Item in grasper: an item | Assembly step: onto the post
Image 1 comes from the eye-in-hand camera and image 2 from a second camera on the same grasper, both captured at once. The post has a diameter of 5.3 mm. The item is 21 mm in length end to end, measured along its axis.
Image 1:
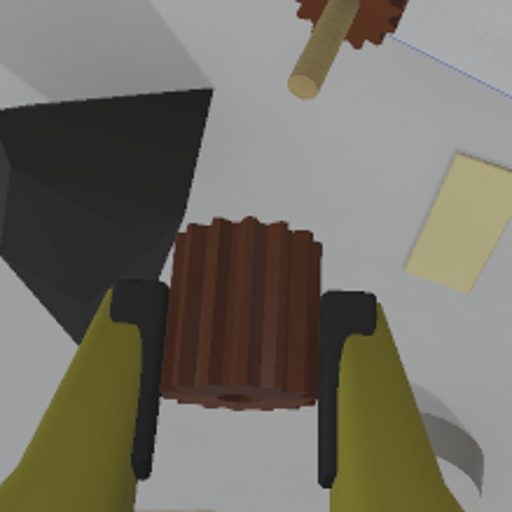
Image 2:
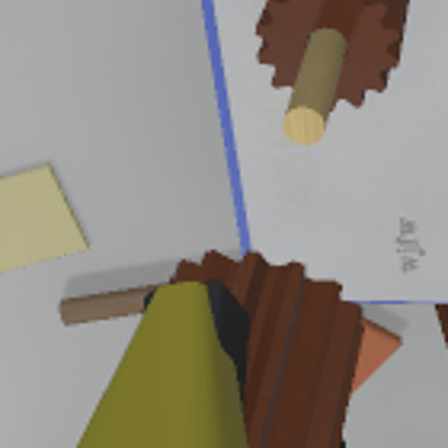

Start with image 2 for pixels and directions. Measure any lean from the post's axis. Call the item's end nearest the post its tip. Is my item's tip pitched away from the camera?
No.
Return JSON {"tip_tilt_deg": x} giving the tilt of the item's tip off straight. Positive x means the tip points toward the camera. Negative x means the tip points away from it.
{"tip_tilt_deg": 22}
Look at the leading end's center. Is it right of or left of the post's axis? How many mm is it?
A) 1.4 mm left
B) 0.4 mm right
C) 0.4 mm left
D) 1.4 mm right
D
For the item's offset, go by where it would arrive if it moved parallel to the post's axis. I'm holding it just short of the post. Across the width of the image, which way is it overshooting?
To the right.
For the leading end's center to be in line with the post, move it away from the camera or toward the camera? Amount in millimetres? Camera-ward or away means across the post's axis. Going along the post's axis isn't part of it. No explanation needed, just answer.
toward, 2.7 mm
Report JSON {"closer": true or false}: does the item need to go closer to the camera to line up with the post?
{"closer": true}
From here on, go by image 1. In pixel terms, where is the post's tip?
(302, 87)
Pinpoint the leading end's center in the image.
(248, 244)
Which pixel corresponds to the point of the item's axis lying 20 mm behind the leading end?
(239, 390)
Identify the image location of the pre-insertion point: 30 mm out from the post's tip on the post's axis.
(229, 234)
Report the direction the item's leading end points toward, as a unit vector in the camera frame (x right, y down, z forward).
[0.04, -0.92, 0.39]
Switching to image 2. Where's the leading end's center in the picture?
(267, 304)
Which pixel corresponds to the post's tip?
(304, 126)
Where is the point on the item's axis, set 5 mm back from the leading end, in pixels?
(255, 347)
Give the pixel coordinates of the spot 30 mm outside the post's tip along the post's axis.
(260, 278)
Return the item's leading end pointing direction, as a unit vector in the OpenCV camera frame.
[0.21, -0.84, 0.50]
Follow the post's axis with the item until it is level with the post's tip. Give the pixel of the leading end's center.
(310, 147)
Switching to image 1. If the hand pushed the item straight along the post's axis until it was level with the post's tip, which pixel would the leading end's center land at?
(320, 94)
